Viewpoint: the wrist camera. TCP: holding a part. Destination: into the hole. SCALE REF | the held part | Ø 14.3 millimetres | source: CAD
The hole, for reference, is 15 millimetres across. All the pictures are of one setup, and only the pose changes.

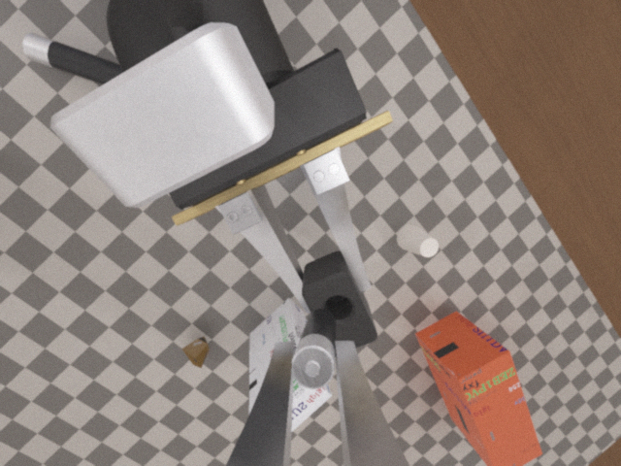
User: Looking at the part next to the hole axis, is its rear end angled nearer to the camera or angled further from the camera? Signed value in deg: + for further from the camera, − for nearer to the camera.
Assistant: -17.6
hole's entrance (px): [338, 309]
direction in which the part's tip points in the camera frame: [0.11, 0.00, 0.99]

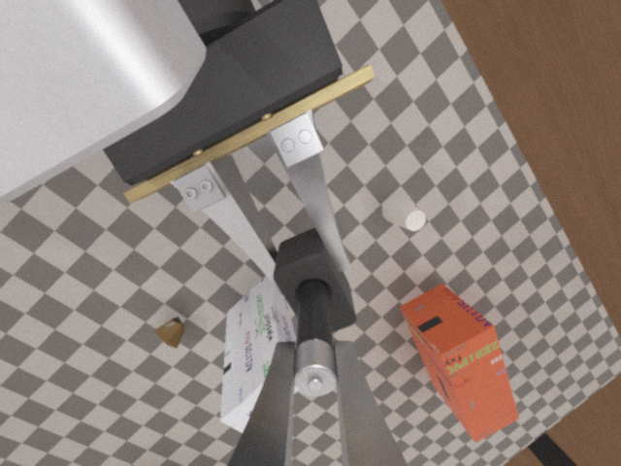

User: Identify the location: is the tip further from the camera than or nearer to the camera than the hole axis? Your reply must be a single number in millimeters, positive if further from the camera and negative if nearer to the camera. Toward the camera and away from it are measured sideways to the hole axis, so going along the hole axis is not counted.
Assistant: 0.0

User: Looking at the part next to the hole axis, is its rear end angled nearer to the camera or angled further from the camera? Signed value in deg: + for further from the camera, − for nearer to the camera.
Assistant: 0.0
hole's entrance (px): [313, 293]
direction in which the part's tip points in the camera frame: [0.01, -0.40, 0.91]

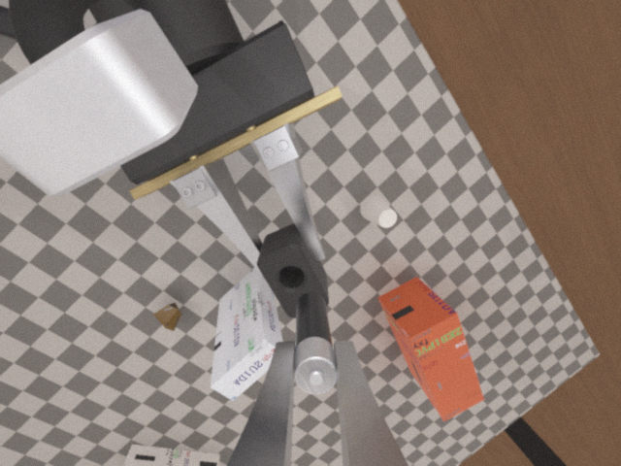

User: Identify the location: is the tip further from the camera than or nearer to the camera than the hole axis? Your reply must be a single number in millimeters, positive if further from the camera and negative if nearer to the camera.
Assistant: -1.4

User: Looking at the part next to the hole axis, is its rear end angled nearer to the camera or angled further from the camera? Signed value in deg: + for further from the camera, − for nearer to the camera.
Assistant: -10.3
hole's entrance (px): [291, 278]
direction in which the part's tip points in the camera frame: [-0.02, -0.24, 0.97]

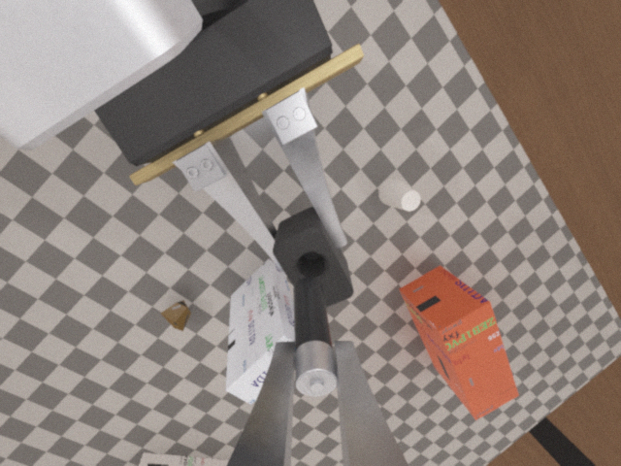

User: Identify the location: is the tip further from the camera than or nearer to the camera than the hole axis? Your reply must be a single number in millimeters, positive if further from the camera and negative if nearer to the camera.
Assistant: 5.2

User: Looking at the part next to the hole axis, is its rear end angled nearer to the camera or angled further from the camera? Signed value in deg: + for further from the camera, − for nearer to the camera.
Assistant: 4.9
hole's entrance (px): [311, 266]
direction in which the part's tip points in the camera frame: [-0.05, -0.48, 0.88]

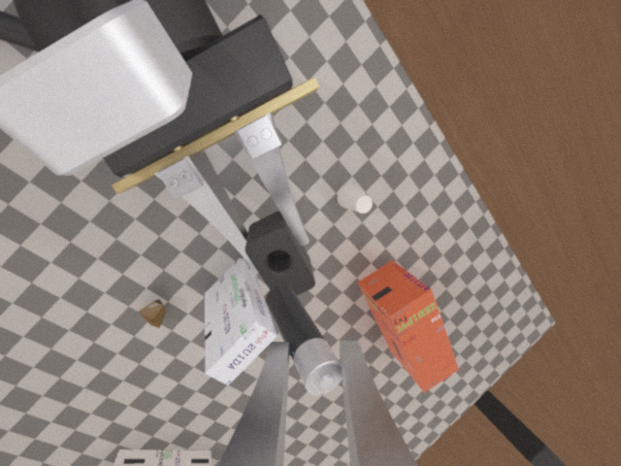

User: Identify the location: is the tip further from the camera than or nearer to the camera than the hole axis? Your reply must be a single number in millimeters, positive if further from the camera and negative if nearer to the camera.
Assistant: -2.4

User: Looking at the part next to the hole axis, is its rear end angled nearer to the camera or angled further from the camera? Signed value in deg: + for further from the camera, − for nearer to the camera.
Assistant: -0.6
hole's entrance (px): [279, 262]
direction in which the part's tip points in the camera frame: [-0.38, -0.37, 0.85]

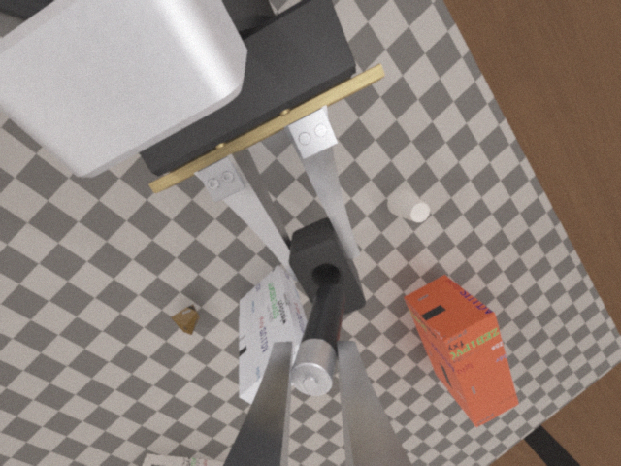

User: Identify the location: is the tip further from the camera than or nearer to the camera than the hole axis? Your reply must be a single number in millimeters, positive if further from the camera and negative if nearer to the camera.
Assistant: 2.3

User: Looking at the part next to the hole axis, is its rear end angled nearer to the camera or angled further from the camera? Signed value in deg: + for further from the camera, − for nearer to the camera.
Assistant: -2.9
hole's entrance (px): [326, 277]
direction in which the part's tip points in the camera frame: [0.21, -0.37, 0.91]
